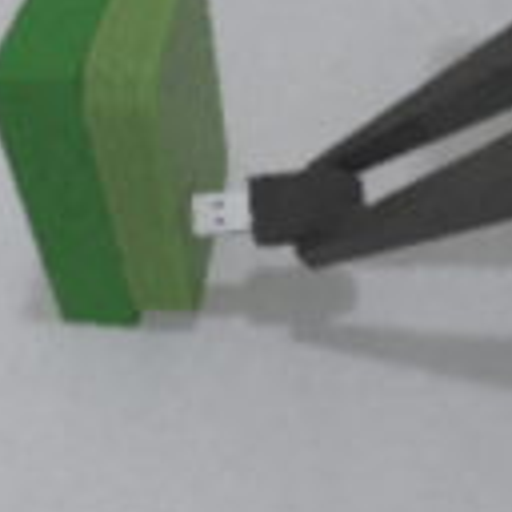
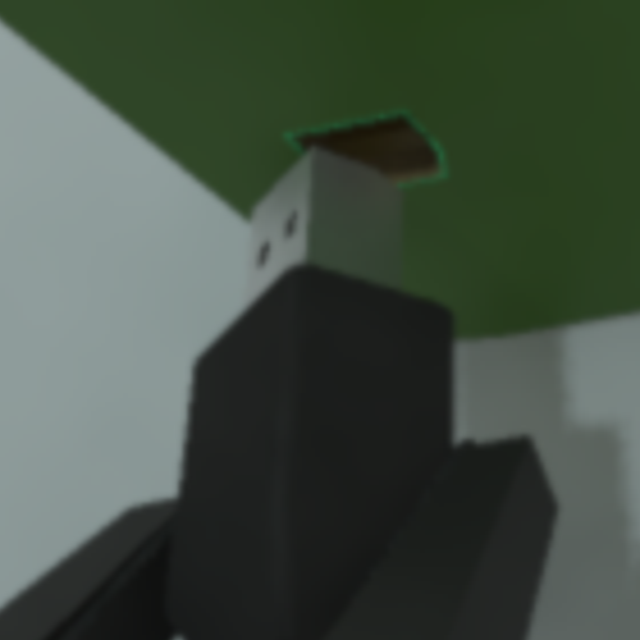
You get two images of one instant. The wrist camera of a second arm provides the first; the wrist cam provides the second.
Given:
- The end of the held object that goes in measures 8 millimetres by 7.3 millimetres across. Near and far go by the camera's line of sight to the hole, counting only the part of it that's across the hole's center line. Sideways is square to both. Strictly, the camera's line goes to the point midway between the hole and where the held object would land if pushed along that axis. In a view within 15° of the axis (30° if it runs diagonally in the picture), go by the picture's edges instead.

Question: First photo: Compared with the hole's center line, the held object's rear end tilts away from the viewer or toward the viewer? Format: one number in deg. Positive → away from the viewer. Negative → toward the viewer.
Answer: 3

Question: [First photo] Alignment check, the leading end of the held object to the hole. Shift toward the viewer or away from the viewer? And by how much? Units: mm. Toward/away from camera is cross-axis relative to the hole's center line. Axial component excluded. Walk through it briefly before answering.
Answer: The first photo: tip at (195, 219), hole at (191, 199)
The second photo: tip at (333, 193), hole at (376, 154)
Let g be the gap along the axis, d the offset away from the first photo's camera, and s the offset downward in the first photo
s ≈ 4.2 mm
In the first photo it looks 0.9 mm out along the axis: 0.98 g + 0.2 d = 0.9
In the second photo it looks -2.3 mm across the axis (right is positive): 0.98 d - 0.21 s = -2.3
Solving: g = 1.2 mm, d = -1.4 mm
Answer: 1.4 mm away

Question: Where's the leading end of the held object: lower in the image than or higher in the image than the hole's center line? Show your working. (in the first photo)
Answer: Tip at (195, 219), hole at (191, 199)
Gap along the axis ≈ 1.3 mm
Pushed straight in, it lands at (189, 218)
Its miss has a component of 19.9 px toward the bottom of the picture
Scale that way ≈ 4.79 px/mm
Offset = 19.9 / 4.79 = 4.2 mm
Answer: Lower

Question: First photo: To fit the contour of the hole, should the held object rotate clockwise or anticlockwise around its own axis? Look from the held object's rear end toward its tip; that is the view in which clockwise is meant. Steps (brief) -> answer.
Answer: Across its tip, its midline runs from (193, 200) to (196, 237)
Matched to the hole, that would run from (195, 205) to (194, 233)
So it's rolled about 31° anticlockwise
Answer: Clockwise

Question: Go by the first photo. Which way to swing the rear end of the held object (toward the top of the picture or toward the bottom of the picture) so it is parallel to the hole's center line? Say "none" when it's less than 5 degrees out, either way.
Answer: Down

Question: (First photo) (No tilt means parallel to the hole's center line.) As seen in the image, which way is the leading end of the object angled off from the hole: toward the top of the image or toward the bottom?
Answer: bottom
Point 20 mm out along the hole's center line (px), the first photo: (285, 202)
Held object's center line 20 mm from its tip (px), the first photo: (290, 209)
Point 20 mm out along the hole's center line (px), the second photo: (336, 415)
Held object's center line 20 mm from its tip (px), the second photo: (319, 436)
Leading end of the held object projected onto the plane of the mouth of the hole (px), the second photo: (336, 178)

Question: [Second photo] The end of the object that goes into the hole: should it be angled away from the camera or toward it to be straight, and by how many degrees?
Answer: Toward the camera, 8°
